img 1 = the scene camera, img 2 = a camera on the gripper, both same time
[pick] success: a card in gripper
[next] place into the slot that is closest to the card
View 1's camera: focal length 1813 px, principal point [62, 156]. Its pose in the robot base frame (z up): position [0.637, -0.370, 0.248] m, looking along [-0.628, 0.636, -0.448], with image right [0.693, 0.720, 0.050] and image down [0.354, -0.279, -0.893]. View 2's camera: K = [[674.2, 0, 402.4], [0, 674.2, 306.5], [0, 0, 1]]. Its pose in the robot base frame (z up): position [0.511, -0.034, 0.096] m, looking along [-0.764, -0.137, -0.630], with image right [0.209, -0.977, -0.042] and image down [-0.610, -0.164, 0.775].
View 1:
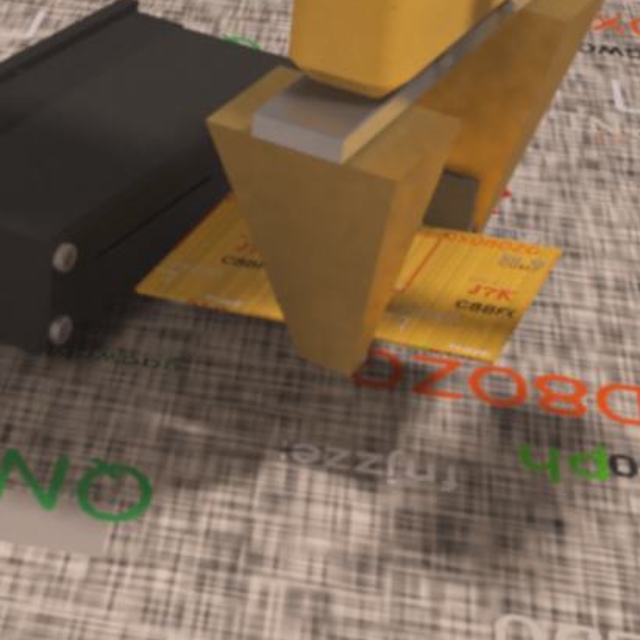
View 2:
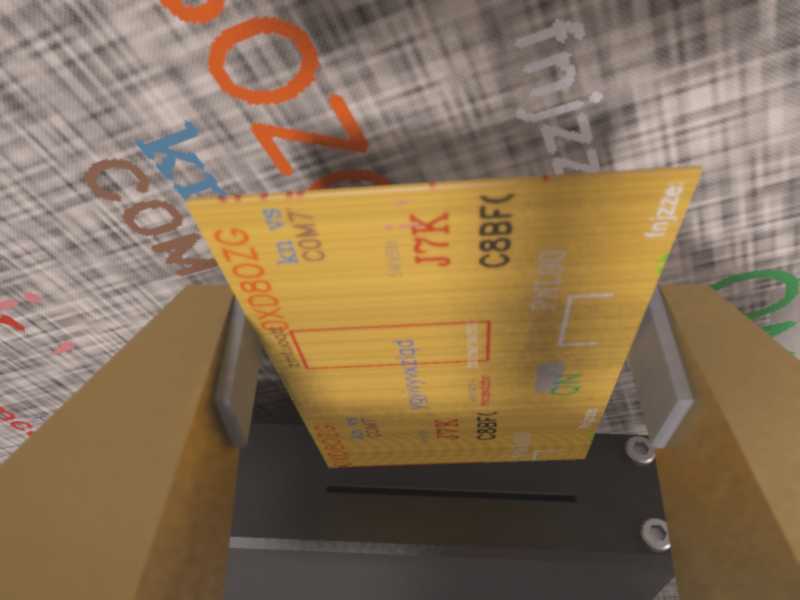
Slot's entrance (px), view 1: [156, 216]
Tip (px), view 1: [184, 239]
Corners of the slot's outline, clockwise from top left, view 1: [99, 255], [209, 176], [209, 181], [99, 260]
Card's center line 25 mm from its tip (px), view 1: [278, 257]
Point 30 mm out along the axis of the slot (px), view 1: [263, 254]
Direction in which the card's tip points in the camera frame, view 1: [-0.87, -0.15, 0.47]
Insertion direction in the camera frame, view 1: [-0.83, -0.29, 0.48]
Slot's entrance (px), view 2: [450, 492]
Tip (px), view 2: [455, 461]
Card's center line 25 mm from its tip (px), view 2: [452, 414]
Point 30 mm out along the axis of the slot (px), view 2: [459, 425]
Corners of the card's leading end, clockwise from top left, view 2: [335, 463], [577, 455], [577, 459], [335, 467]
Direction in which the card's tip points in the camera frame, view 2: [0.09, 0.53, 0.84]
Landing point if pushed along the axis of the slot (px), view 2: [452, 479]
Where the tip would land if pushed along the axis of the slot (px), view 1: [154, 229]

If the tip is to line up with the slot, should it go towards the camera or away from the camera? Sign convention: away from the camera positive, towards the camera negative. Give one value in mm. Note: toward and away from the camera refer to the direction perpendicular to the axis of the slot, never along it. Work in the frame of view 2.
-3.3

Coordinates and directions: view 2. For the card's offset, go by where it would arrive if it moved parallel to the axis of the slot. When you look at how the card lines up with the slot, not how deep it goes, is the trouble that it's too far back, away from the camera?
Yes

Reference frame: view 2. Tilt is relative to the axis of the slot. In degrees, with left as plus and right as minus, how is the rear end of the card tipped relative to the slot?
+4°

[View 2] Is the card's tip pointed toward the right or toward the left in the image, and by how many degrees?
Toward the right, 4°

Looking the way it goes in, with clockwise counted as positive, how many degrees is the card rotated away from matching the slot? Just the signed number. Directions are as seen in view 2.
-2

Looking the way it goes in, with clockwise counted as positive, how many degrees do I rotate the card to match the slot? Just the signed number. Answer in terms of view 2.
+2

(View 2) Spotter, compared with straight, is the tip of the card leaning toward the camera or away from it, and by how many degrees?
Away from the camera, 8°

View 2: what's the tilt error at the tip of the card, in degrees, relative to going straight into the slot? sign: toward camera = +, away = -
-8°

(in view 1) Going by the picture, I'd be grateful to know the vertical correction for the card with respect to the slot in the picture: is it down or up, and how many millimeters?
Up, 3.0 mm

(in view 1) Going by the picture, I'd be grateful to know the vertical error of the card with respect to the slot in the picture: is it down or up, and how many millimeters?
Down, 3.0 mm
